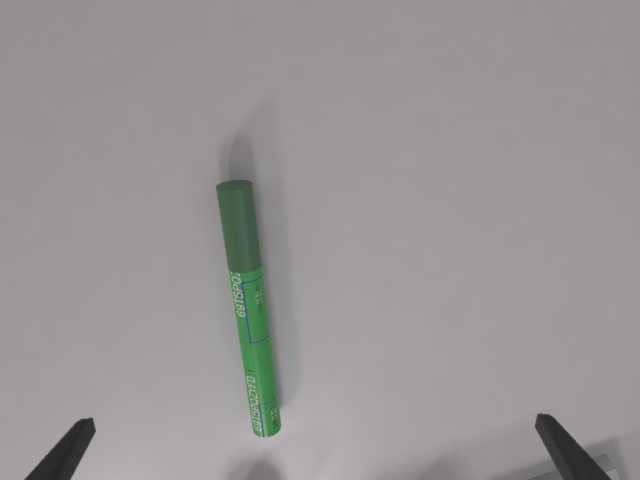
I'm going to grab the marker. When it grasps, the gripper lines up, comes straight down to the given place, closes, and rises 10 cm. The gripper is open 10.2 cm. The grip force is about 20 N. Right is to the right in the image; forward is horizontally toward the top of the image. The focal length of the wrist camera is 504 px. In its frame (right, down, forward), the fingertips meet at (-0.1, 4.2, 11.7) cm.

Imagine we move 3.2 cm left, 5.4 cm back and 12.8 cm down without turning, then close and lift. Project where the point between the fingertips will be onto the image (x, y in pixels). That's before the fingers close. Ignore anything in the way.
(251, 319)

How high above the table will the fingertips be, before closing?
0.5 cm

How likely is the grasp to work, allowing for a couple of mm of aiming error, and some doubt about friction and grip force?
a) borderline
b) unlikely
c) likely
c

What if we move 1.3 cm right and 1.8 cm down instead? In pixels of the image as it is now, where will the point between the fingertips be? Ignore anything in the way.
(366, 373)

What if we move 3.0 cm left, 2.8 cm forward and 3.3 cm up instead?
(112, 440)

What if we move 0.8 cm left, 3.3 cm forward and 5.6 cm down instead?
(288, 207)

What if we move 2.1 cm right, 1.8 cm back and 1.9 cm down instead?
(389, 420)

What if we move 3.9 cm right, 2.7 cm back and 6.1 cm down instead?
(421, 356)

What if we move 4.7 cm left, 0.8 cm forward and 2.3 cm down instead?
(137, 336)

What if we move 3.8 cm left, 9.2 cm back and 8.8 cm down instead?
(233, 436)
